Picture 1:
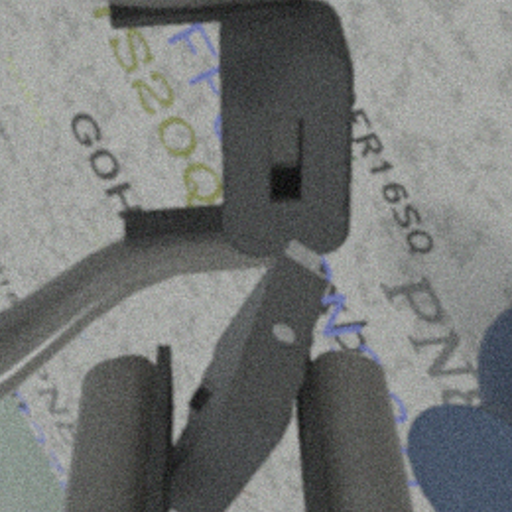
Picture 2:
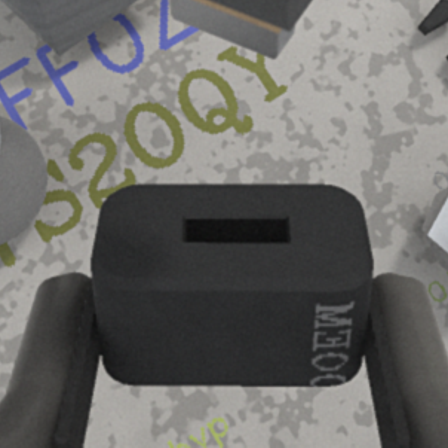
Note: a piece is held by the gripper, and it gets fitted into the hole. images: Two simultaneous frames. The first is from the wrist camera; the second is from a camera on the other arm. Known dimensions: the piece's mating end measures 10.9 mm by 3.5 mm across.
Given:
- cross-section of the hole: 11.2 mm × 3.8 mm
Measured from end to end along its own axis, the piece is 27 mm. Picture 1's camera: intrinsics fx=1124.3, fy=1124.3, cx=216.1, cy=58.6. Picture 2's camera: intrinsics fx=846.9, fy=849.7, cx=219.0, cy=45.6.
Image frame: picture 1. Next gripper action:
Tilt the piece's back end 15° right, pivoting on its tip. Twist it 29° counterclockwise, as seen from its back end. Shift the piece 2 mm right and 1 mm away from the camera. Then slide it straight in.
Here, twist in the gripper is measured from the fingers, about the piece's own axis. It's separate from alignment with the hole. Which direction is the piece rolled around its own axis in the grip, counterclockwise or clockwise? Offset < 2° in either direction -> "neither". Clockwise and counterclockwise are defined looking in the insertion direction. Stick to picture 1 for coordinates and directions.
Clockwise
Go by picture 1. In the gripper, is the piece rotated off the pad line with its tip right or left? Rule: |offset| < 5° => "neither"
Right
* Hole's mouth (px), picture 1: (286, 161)
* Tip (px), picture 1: (282, 282)
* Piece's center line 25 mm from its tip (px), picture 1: (221, 457)
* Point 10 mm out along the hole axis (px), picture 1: (291, 202)
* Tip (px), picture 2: (231, 27)
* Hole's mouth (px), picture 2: (236, 228)
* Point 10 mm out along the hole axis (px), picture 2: (236, 156)
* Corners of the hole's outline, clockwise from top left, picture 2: (185, 216), (286, 216), (288, 241), (184, 240)
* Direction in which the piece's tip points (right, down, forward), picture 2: [0.00, 0.69, 0.72]
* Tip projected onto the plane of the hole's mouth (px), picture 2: (232, 241)
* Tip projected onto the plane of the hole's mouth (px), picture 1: (270, 158)
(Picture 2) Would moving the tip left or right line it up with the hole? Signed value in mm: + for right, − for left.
0
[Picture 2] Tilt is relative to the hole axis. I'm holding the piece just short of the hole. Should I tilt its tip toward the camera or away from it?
Toward the camera.
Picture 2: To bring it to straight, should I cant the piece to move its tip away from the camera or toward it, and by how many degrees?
Tip toward the camera, 15°
